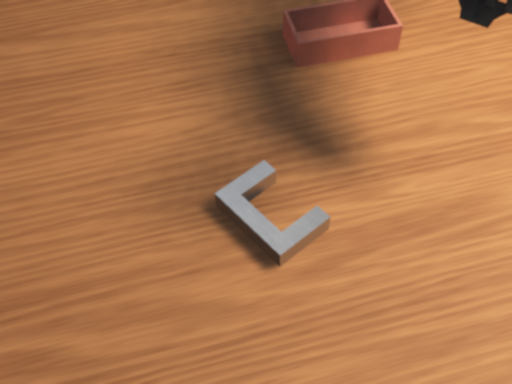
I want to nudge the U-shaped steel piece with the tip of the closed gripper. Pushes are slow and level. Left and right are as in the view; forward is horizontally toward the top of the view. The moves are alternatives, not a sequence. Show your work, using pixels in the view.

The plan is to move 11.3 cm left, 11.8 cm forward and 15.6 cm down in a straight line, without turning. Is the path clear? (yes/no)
Path of the gripper's tip: [473, 23] to [313, 72]
Height above the table: 16.3 cm to 0.7 cm
After 20.5 cm, a finger hits the tray at [314, 41].
Answer: no

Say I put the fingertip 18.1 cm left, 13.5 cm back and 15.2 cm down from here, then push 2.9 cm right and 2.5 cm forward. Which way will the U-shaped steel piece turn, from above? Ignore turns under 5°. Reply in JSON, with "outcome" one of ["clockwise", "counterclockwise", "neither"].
Center of mass: [266, 215]
Path: [250, 268] to [282, 243]
Looking along the push, its line passes 3.4 cm right of the center of mass.
Pushing on the right turns it counterclockwise.
Answer: {"outcome": "counterclockwise"}

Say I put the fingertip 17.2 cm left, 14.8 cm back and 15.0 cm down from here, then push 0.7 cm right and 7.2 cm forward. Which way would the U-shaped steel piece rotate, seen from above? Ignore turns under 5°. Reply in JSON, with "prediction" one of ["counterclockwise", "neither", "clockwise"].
Center of mass: [266, 215]
Path: [260, 280] to [267, 210]
Looking along the push, its line passes 0.1 cm right of the center of mass.
The fingertip meets that side 44° from head-on, so it slides along it, and the force ends up right of the center of mass.
That turns it counterclockwise.
Answer: {"prediction": "counterclockwise"}

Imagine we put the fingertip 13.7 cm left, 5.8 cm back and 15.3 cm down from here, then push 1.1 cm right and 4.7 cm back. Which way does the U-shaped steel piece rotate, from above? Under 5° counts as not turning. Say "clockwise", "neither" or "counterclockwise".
Center of mass: [266, 215]
Path: [297, 198] to [312, 240]
Looking along the push, its line passes 3.4 cm left of the center of mass.
Pushing on the left turns it clockwise.
Answer: clockwise

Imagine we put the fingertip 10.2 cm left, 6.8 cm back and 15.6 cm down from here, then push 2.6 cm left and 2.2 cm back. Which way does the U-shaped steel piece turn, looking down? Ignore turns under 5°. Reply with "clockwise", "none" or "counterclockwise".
Center of mass: [266, 215]
Path: [335, 207] to [309, 227]
Looking along the push, its line passes 3.5 cm left of the center of mass.
Pushing on the left turns it clockwise.
Answer: clockwise

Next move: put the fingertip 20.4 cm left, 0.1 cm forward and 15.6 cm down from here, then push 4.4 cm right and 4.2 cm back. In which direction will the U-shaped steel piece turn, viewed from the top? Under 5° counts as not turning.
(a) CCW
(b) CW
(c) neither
Center of mass: [266, 215]
Path: [228, 153] to [272, 185]
Looking along the push, its line passes 3.1 cm left of the center of mass.
Pushing on the left turns it clockwise.
Answer: b
